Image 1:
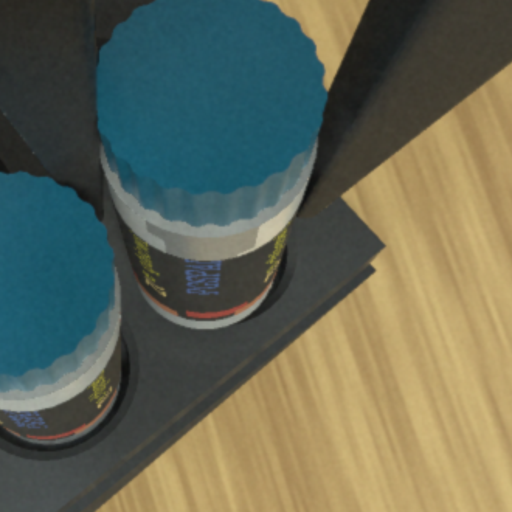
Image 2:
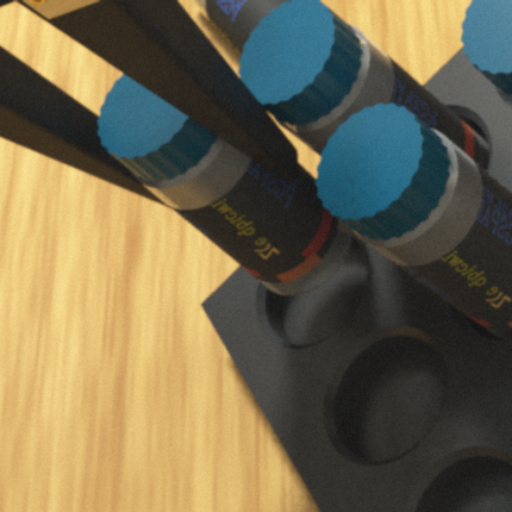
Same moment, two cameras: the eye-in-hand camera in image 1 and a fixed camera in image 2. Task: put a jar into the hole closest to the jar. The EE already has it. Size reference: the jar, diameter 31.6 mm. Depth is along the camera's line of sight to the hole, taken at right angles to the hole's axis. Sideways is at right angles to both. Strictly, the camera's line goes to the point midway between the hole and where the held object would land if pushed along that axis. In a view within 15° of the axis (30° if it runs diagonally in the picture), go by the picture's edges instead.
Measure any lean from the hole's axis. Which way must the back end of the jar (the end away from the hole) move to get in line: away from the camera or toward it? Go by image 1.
Away from the camera
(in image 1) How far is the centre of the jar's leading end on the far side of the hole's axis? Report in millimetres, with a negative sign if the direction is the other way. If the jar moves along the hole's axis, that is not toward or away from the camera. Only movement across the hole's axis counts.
-7.8
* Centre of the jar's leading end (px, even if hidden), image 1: (203, 260)
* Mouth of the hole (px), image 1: (214, 243)
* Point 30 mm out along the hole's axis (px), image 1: (230, 192)
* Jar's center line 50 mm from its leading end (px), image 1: (206, 173)
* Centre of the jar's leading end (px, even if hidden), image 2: (306, 248)
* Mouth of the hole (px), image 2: (311, 283)
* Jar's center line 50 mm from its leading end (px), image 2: (210, 162)
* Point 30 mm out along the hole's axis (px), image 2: (247, 242)
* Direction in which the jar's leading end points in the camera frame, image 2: [0.48, 0.40, 0.78]
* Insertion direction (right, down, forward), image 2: [0.56, 0.35, 0.75]
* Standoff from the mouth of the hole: 8.2 mm
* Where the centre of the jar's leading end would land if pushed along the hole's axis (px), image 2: (323, 259)
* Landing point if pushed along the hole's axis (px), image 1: (200, 272)
